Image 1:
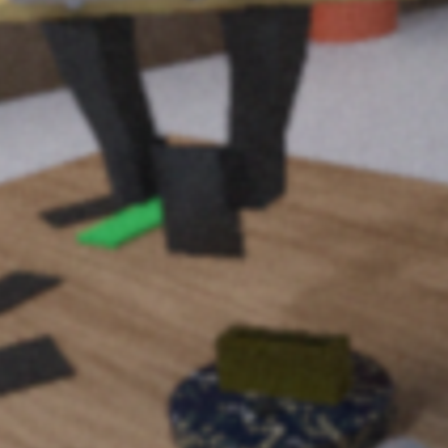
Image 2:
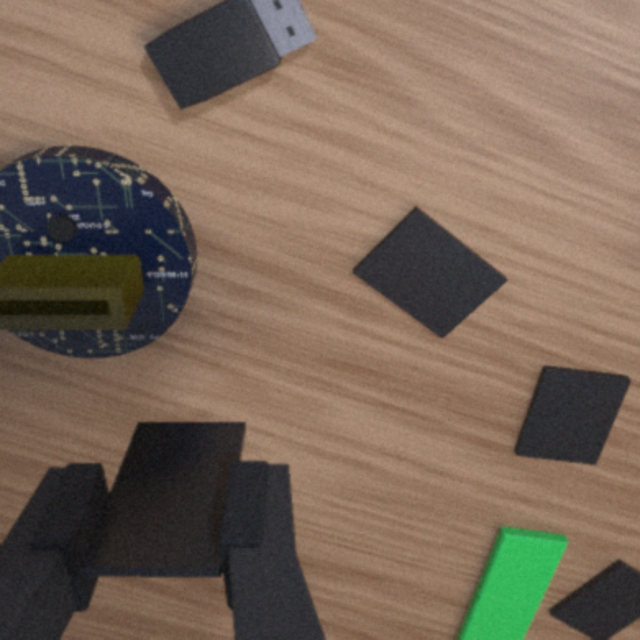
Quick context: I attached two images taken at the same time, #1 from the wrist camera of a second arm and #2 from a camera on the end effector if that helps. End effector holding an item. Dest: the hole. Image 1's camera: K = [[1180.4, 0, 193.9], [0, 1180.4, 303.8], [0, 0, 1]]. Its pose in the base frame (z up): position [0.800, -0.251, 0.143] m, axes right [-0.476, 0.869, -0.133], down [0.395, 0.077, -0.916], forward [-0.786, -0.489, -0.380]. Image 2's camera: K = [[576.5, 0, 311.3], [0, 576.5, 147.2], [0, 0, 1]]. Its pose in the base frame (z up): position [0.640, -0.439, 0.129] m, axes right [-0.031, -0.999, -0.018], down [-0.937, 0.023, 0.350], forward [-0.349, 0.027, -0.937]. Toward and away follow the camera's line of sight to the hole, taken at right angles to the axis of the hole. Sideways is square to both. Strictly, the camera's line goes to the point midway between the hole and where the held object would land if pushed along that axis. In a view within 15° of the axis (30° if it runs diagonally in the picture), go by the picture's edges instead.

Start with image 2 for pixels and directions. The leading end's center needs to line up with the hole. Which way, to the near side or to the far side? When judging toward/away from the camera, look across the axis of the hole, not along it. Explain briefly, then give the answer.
Image 2: leading end at (192, 424), hole at (50, 309)
Image 1: leading end at (206, 257), hole at (280, 337)
Let g be the gap along the axis, d the offset away from image 2's camera, and s the offset to the right in image 2
s ≈ 39.1 mm
In image 2 it looks 5.7 mm out along the axis: 0.68 g + 0.72 d - 0.14 s = 5.7
In image 1 it looks -17.5 mm across the axis (right is positive): 0.82 d - 0.57 s = -17.5
Solving: g = 10.3 mm, d = 5.8 mm
Answer: Near side
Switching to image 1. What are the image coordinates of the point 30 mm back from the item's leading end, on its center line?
(191, 152)
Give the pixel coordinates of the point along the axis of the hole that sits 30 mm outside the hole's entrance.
(267, 224)
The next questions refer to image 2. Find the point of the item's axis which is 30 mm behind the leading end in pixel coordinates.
(153, 561)
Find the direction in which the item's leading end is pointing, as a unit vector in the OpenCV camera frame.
[0.03, -0.33, 0.94]
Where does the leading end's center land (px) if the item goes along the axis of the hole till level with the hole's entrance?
(201, 389)
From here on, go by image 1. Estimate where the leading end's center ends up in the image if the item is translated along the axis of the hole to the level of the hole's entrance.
(211, 292)
